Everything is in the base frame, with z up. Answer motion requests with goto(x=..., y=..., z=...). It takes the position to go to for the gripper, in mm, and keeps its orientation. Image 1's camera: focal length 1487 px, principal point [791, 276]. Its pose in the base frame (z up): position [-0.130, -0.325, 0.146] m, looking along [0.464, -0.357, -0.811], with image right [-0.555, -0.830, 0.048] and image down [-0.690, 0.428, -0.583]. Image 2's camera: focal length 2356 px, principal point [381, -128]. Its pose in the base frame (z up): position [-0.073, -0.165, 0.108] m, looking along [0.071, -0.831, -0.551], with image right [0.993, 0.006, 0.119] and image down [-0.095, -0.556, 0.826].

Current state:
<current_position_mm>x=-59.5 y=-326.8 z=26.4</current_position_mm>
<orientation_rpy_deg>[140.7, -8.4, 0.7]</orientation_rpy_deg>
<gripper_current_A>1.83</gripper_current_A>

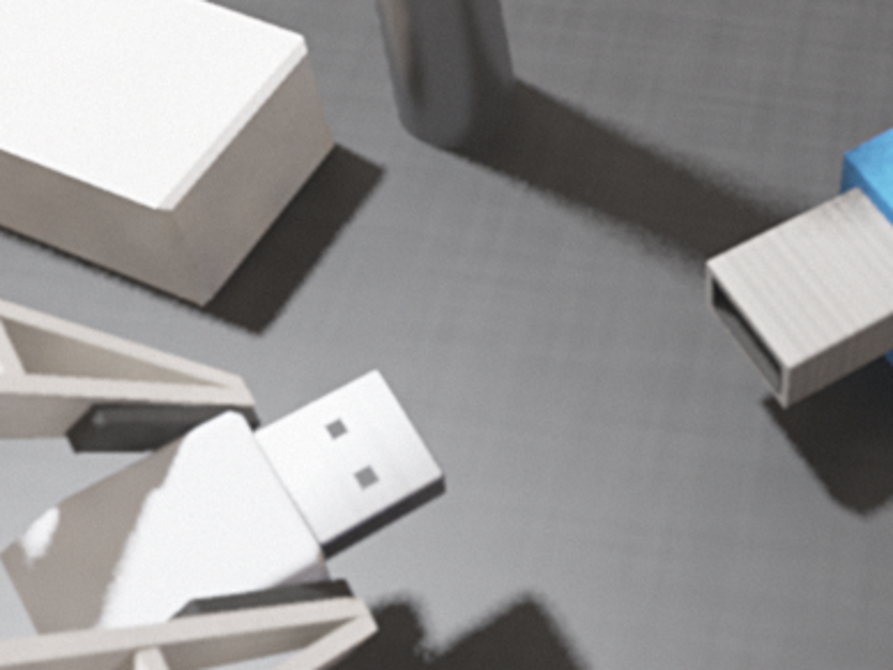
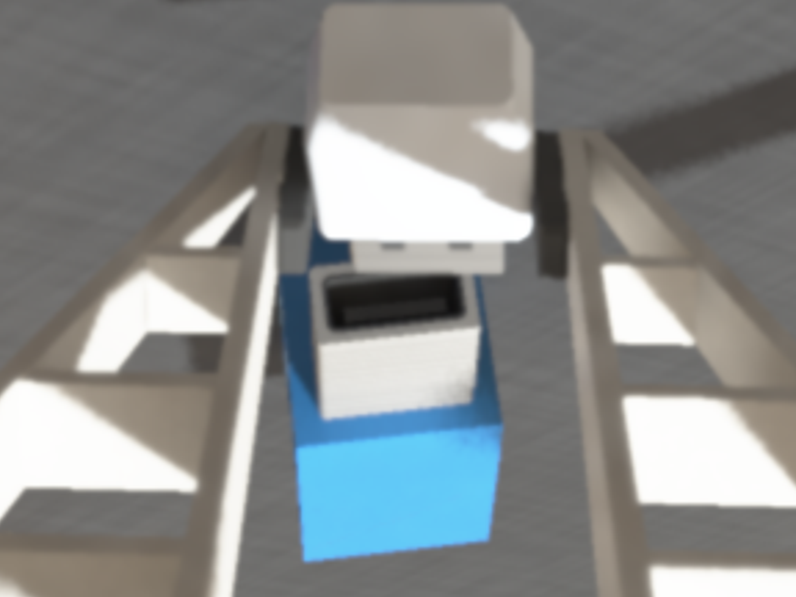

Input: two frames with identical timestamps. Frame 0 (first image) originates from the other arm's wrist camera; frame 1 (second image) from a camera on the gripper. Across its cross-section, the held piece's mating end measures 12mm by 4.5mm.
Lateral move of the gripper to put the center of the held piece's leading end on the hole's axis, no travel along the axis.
goto(x=-60.6, y=-326.8, z=15.4)
